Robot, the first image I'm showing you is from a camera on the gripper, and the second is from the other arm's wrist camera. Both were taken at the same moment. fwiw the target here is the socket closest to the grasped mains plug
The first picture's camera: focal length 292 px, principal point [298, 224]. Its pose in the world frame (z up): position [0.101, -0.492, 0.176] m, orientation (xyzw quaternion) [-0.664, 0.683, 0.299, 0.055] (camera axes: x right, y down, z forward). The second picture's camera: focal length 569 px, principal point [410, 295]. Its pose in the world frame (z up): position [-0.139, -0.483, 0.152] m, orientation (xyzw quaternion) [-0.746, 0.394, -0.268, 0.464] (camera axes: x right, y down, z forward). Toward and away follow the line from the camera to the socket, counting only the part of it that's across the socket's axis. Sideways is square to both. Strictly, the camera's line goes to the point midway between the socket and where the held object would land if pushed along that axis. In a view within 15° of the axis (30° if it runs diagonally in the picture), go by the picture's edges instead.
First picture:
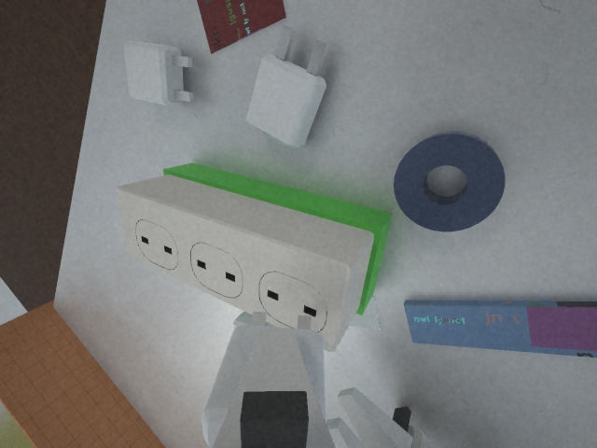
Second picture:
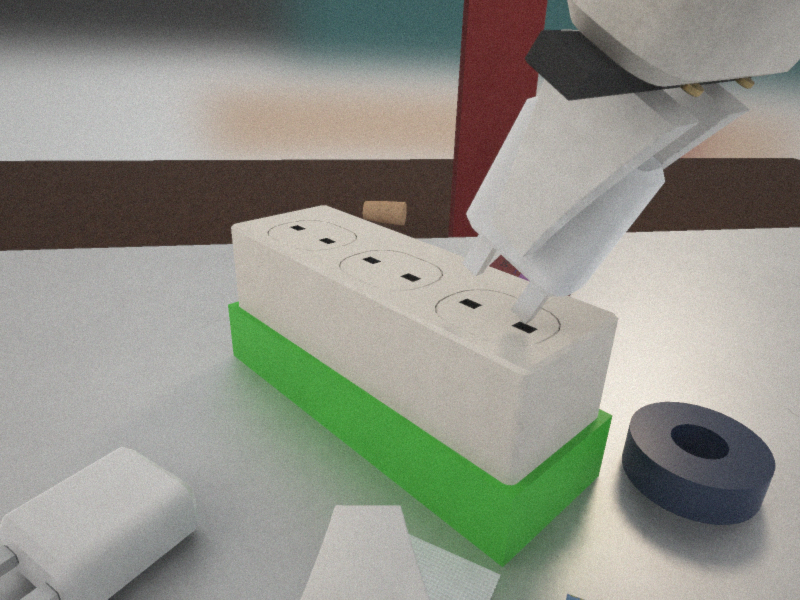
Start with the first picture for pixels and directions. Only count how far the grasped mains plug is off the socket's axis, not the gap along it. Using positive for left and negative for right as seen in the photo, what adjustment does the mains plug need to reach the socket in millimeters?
+1.1 mm
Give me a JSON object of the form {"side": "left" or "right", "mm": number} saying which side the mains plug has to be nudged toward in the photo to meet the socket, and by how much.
{"side": "left", "mm": 1.1}
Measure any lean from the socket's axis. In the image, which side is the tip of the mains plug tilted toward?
Left
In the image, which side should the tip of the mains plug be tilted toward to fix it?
Right
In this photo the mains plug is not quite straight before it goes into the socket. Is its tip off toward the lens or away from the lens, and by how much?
Away from the lens, 14°
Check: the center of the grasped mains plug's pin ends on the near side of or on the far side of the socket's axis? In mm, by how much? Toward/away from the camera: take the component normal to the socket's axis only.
1.7 mm to the far side
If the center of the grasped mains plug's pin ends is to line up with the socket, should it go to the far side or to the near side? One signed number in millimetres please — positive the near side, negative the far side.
+1.7
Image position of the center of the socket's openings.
[290, 303]
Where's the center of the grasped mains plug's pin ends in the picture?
[282, 316]
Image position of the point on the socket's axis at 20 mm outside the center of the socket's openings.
[269, 327]
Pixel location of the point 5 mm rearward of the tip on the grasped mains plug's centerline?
[280, 323]
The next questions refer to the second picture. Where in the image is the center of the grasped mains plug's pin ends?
[495, 292]
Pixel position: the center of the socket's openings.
[496, 315]
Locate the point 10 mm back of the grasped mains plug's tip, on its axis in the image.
[510, 269]
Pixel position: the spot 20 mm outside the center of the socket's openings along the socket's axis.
[502, 257]
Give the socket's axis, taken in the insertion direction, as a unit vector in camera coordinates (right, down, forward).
[-0.03, 0.90, 0.42]
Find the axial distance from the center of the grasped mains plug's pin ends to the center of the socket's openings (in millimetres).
8.8
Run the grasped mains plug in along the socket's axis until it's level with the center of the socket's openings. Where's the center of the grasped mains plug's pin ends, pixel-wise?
[493, 317]
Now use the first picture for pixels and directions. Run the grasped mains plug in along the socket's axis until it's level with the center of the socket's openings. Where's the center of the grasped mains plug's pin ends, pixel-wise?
[290, 306]
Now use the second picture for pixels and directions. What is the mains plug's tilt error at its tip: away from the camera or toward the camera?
The tip is off by 13° away from the camera.
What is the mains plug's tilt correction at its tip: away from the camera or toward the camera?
The tip needs 13° toward the camera.
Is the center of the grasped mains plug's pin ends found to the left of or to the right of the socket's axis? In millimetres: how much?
1.0 mm left
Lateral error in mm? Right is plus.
-1.0 mm
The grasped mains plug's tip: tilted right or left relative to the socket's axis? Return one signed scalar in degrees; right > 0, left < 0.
-22
